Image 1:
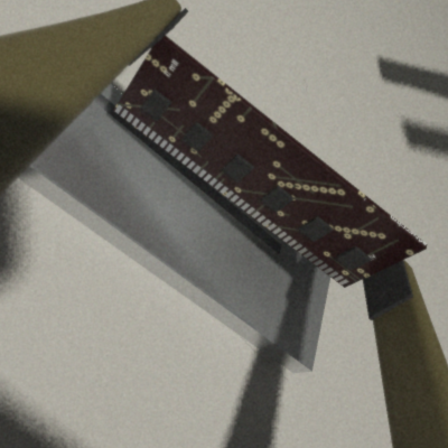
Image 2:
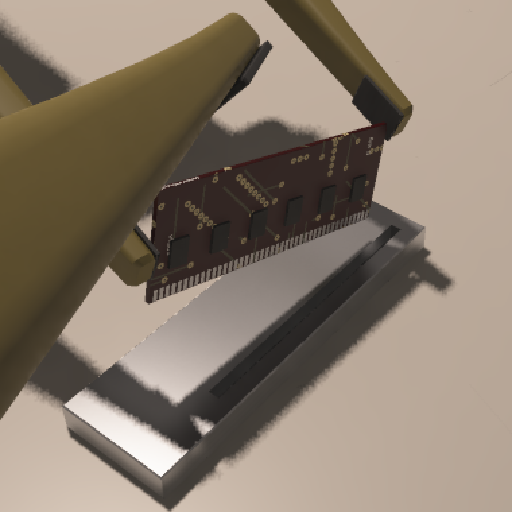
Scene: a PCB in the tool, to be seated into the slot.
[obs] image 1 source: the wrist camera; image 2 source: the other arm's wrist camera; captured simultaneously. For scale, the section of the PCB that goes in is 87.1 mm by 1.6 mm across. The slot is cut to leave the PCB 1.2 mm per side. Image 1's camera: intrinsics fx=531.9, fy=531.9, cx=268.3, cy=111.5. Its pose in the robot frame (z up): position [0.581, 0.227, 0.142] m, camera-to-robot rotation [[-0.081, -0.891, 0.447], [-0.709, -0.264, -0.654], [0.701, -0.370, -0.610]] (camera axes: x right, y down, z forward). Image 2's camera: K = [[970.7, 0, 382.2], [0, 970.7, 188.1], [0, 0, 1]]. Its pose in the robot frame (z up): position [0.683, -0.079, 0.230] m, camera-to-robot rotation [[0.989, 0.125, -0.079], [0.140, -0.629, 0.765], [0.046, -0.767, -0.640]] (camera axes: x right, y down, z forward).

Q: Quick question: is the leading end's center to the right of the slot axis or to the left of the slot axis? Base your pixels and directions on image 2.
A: Left
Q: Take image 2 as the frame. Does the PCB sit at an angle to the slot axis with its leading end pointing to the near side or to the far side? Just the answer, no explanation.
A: Near side
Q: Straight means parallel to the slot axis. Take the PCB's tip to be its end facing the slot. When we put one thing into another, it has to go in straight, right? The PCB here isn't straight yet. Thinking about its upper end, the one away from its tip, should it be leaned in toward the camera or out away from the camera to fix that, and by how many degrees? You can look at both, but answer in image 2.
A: In toward the camera, 11 degrees.
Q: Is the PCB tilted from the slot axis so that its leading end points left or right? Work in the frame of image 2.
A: Left
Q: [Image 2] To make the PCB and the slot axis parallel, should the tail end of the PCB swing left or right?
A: Left
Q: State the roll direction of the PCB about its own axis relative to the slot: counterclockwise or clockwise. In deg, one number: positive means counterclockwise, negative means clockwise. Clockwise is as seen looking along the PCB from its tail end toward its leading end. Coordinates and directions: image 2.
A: -8
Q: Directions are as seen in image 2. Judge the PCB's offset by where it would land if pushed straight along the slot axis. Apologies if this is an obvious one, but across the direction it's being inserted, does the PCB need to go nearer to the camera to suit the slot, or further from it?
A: nearer
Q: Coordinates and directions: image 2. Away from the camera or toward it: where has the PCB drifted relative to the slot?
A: Away from it
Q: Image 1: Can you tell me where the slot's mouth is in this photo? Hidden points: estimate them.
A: [190, 175]
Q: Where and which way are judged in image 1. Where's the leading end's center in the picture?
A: [233, 200]
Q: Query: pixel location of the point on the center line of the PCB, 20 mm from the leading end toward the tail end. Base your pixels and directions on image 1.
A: [268, 170]
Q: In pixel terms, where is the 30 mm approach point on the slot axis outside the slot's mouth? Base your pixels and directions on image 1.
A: [253, 144]
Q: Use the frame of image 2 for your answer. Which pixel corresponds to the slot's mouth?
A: [313, 303]
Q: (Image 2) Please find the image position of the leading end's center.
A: [268, 255]
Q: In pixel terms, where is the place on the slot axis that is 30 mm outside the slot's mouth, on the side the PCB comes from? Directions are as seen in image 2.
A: [313, 231]
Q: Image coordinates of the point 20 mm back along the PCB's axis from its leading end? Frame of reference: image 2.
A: [277, 197]
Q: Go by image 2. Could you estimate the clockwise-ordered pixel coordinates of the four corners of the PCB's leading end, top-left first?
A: [151, 299], [359, 218], [363, 220], [154, 302]
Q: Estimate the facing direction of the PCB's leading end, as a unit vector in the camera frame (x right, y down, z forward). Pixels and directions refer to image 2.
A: [-0.19, 0.87, 0.46]
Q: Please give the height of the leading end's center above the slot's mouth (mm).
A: 18.8 mm
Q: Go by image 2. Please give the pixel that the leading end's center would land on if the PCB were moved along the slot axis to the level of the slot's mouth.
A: [269, 299]
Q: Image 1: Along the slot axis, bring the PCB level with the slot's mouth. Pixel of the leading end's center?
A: [194, 216]
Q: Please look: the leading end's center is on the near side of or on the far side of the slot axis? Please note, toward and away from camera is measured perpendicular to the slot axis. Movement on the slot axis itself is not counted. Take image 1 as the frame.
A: Near side
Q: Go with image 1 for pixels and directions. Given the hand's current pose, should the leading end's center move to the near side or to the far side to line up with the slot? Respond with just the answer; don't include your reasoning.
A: Far side
